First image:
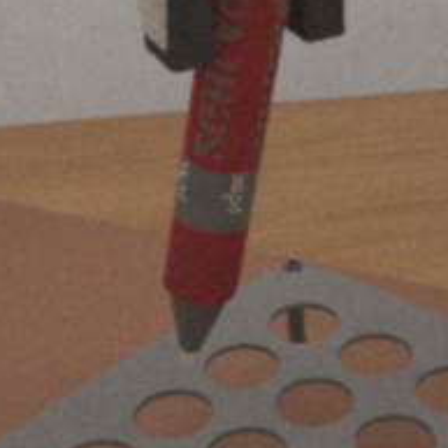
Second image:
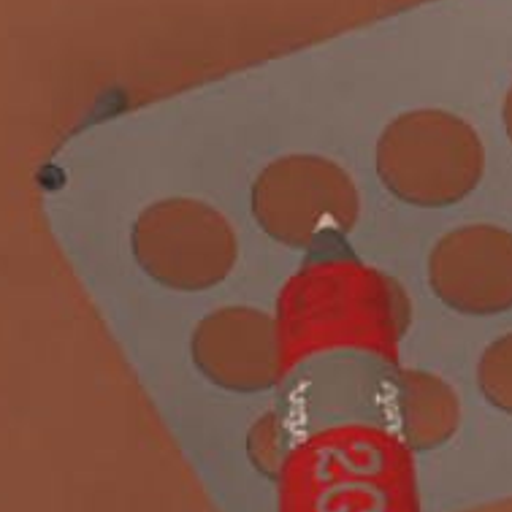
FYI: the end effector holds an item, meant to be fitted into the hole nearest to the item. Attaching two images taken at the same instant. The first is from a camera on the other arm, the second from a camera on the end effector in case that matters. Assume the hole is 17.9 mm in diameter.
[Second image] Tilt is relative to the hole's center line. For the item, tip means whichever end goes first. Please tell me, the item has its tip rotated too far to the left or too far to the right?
Too far to the left.

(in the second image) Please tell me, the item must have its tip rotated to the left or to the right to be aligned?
To the right.

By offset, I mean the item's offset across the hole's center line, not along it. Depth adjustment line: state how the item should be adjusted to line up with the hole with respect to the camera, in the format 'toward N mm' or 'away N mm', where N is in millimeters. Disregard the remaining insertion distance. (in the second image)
away 4 mm

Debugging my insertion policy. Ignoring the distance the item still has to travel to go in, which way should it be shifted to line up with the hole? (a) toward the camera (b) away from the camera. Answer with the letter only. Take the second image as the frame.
b

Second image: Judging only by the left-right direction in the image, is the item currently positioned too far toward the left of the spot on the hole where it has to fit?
No

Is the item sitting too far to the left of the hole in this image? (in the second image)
No

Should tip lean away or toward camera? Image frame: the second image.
away
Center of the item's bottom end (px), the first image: [186, 366]
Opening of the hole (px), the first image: [173, 413]
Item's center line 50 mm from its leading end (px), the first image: [219, 170]
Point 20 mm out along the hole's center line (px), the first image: [164, 338]
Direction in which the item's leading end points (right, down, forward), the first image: [-0.18, 0.89, 0.43]
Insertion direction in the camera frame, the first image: [0.04, 0.91, 0.42]
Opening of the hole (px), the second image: [305, 202]
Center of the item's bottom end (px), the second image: [326, 218]
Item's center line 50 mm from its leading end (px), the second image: [344, 452]
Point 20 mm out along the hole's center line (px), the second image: [283, 264]
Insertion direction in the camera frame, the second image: [0.01, -0.37, 0.93]
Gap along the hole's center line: 9 mm
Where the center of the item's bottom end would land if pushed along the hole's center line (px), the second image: [334, 191]
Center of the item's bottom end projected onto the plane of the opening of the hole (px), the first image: [190, 401]
